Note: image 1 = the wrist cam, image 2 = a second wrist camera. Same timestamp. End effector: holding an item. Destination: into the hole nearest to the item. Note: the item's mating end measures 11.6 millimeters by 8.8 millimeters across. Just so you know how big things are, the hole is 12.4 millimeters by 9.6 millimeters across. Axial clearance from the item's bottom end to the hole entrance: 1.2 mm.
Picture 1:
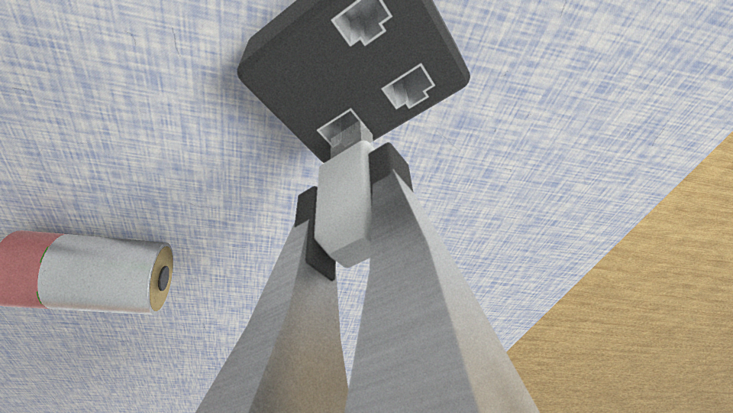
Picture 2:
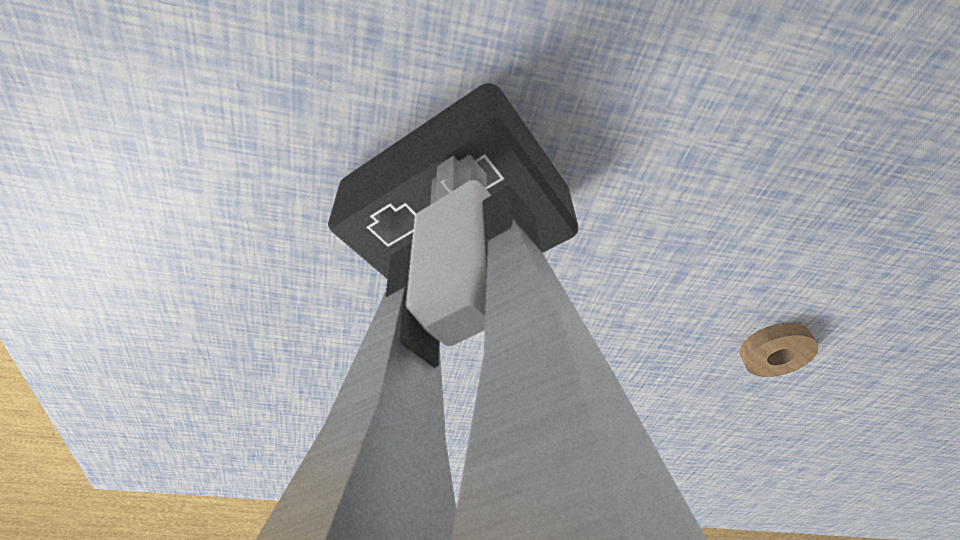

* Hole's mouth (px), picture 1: (341, 128)
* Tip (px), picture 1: (351, 135)
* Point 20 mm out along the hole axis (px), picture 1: (341, 168)
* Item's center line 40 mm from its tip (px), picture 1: (354, 228)
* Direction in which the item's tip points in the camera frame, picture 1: [-0.04, -0.71, 0.71]
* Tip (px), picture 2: (459, 176)
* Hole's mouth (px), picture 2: (472, 180)
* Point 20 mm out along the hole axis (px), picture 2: (473, 231)
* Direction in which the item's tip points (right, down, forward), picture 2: [-0.03, -0.69, 0.72]
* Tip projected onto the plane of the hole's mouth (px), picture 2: (459, 173)
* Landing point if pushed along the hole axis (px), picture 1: (351, 133)
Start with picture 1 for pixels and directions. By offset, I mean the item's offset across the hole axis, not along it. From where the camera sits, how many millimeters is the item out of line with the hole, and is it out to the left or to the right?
3.2 mm, to the right
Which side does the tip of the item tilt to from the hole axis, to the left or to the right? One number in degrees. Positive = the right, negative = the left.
0
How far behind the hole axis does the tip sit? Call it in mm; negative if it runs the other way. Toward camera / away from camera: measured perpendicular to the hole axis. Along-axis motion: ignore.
2.0
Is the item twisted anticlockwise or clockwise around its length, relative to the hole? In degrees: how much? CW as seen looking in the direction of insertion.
Anticlockwise, 1°
